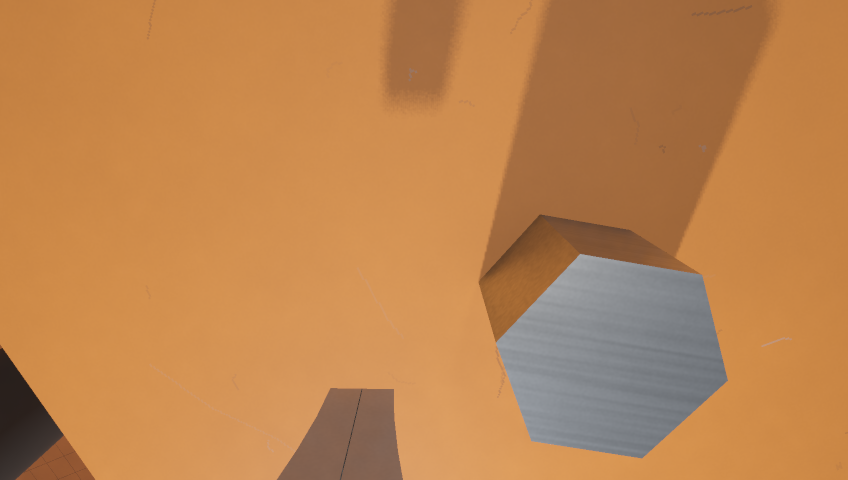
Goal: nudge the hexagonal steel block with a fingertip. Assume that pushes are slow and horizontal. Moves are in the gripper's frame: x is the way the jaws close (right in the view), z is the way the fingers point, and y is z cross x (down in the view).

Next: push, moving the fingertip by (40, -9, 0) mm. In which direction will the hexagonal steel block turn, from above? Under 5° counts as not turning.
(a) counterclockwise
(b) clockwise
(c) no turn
c

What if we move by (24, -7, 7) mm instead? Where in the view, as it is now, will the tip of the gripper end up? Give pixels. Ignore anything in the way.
(469, 360)

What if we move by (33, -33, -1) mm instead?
(520, 265)

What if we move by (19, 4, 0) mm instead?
(445, 416)
